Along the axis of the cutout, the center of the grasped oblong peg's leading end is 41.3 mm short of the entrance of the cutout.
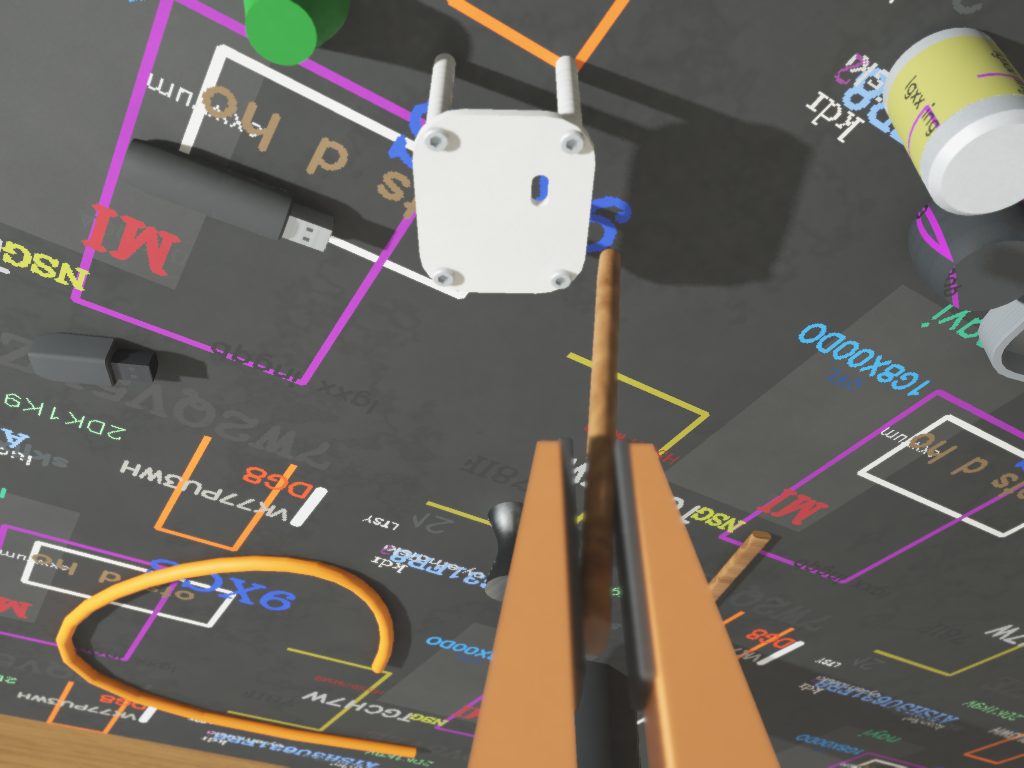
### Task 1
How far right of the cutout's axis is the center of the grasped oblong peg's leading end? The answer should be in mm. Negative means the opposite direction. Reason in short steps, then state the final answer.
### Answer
Tip at (608, 268), cutout at (539, 191)
Gap along the axis ≈ 41.3 mm
Pushed straight in, it lands at (595, 141)
Its miss has a component of 58.5 px right
Scale that way ≈ 4.56 px/mm
Offset = 58.5 / 4.56 = 12.8 mm
Final answer: 12.8
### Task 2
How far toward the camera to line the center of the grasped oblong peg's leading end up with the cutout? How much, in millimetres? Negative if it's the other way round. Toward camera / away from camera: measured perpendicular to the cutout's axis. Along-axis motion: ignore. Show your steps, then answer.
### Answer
Tip at (608, 268), cutout at (539, 191)
Gap along the axis ≈ 41.3 mm
Pushed straight in, it lands at (595, 141)
Its miss has a component of 44.7 px toward the camera
Scale that way ≈ 3.87 px/mm
Offset = 44.7 / 3.87 = 11.6 mm
Final answer: -11.6
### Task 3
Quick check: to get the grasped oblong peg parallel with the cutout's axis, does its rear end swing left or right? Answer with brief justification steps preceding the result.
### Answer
Tip at (608, 268)
50 mm back along its center line: (599, 475)
If it were straight, that would be at (633, 496)
The difference has a component of 32.8 px left
At about 7.08 px/mm, that's 32.8 / 7.08 = 4.6 mm
Its rear end leans asin(4.6 / 50) = 5° that way, so its tip points right
Final answer: right
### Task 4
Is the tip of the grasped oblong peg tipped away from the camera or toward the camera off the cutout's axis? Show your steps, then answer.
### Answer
If it were straight, the grasped oblong peg would be seen about 41° from end-on
It's seen about 35° from end-on
Its rear end leans 41 - 35 = 6° toward the camera, so its tip points away from the camera
Final answer: away
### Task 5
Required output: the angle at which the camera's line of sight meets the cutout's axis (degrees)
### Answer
36°
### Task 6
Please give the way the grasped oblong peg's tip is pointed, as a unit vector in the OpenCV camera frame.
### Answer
[0.11, -0.68, 0.73]
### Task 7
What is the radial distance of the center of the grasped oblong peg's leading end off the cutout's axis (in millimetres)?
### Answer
17.3 mm
